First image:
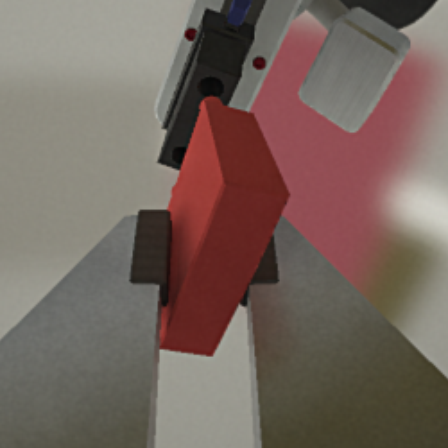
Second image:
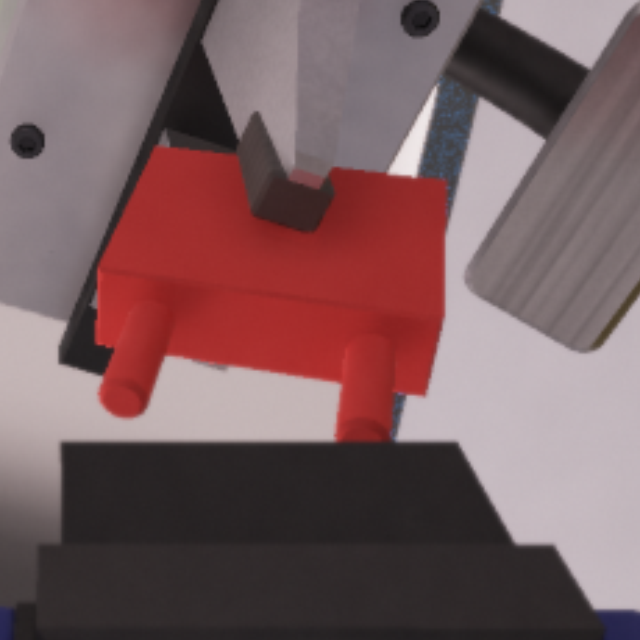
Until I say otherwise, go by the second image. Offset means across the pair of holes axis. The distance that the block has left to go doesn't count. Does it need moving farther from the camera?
Yes.

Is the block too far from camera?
No

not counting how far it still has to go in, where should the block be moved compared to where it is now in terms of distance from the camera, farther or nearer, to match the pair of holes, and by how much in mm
farther, 1.2 mm

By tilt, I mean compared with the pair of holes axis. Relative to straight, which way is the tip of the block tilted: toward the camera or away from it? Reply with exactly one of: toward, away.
away

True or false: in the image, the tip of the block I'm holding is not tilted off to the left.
False

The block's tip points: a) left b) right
a

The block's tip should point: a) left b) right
b
